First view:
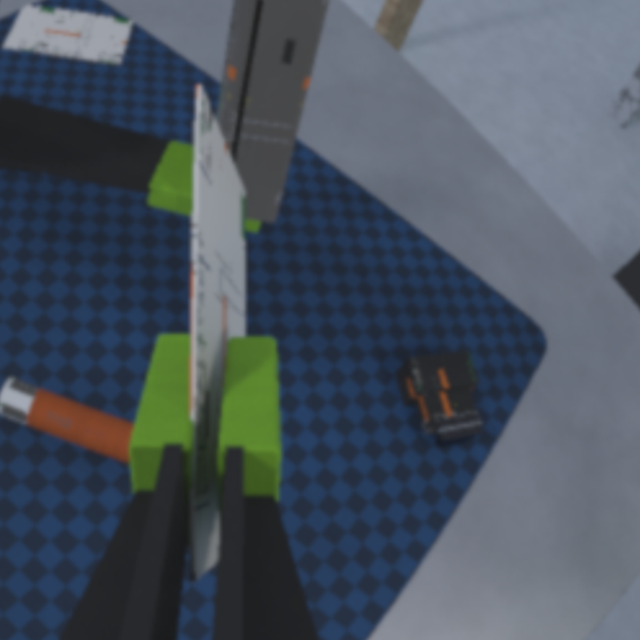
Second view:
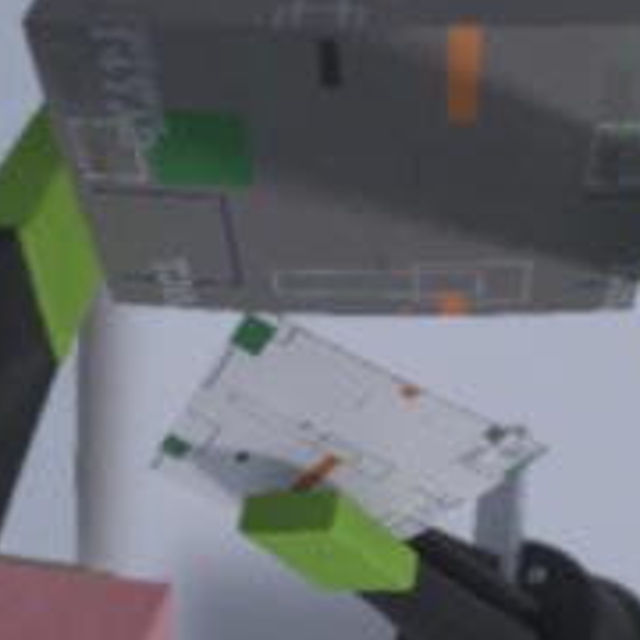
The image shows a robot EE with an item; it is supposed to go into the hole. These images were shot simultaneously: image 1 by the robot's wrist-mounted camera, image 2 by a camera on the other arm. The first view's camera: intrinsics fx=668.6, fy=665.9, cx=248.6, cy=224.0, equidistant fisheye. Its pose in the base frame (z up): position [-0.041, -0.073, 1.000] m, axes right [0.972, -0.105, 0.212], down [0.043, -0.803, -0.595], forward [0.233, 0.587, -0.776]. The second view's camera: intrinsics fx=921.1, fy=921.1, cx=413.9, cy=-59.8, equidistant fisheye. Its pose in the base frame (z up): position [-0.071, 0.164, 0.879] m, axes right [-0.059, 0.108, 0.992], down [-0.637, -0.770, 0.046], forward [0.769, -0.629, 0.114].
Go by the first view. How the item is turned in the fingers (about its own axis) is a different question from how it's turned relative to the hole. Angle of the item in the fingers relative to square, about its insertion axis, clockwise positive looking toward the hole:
-8°

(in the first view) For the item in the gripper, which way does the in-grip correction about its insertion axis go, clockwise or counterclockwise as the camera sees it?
clockwise

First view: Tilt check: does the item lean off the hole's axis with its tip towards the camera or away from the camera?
towards

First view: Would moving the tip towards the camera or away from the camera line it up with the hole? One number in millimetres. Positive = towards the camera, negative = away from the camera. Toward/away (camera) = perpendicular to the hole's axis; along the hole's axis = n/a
0.4

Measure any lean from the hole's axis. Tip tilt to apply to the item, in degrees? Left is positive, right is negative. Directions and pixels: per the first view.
-3°

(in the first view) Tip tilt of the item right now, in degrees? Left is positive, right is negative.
+3°

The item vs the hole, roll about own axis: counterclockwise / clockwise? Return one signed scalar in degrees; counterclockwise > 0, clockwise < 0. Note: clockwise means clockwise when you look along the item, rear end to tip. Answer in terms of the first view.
16

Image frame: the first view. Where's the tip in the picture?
(224, 145)

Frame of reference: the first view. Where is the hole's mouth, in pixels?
(243, 97)

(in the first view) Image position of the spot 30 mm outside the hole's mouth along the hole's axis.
(238, 182)

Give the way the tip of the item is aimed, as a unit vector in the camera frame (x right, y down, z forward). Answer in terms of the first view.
[0.00, -0.95, 0.32]

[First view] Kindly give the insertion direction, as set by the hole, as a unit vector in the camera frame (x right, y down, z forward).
[0.02, -0.72, 0.69]

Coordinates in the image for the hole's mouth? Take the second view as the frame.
(408, 299)

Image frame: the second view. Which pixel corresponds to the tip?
(404, 382)

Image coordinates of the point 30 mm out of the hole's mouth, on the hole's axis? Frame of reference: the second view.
(409, 401)

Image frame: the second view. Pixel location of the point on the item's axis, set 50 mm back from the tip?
(301, 476)

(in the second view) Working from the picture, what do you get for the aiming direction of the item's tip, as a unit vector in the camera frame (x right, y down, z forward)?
[0.42, -0.73, -0.54]

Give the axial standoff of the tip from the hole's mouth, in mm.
17.9 mm

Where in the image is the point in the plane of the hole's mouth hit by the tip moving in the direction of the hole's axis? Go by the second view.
(404, 318)

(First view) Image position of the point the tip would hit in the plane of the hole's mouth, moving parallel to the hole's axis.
(228, 98)

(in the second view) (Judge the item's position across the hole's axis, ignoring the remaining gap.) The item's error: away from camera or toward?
Toward the camera.

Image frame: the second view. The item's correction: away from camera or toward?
Away from the camera.
